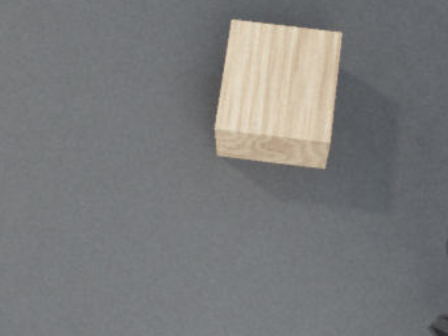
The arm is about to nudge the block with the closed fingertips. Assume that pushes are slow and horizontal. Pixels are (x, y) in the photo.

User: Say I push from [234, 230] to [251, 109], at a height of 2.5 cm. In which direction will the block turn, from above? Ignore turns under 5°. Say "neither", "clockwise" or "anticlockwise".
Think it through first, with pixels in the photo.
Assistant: In the photo, it goes mostly up.
The center of mass is at [278, 94]. Projected to the push's height, it's at [279, 90].
The push's line passes left of the center of mass.
Pushing up, left of the center of mass, turns it clockwise.
Answer: clockwise
